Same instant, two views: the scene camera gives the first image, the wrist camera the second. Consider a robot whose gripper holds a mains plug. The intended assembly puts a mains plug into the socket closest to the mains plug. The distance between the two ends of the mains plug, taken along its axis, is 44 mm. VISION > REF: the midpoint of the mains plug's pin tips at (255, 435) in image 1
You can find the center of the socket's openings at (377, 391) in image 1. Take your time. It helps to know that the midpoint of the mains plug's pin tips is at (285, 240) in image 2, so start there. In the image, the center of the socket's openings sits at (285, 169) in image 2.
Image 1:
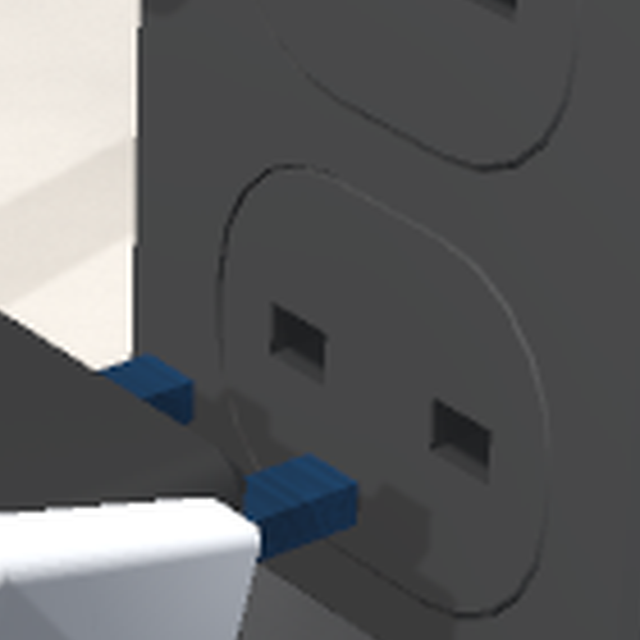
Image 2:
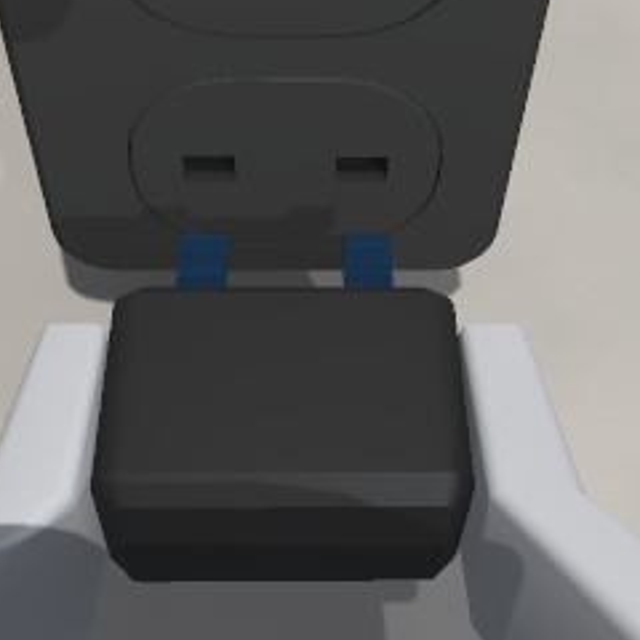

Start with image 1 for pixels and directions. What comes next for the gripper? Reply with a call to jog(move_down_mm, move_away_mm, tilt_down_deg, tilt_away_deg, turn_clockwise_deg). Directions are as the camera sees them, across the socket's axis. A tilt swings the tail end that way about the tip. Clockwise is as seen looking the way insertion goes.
jog(0.0, 0.0, 0, 0, 0)
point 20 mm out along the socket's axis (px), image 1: (190, 458)
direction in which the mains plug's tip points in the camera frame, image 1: [0.68, -0.23, 0.69]
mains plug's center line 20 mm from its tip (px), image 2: (284, 364)
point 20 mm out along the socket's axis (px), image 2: (284, 280)
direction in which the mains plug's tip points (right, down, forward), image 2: [-0.02, -0.76, 0.65]
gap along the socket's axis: 13.2 mm
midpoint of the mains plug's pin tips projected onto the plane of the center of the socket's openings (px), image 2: (285, 169)
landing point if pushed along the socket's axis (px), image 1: (378, 391)
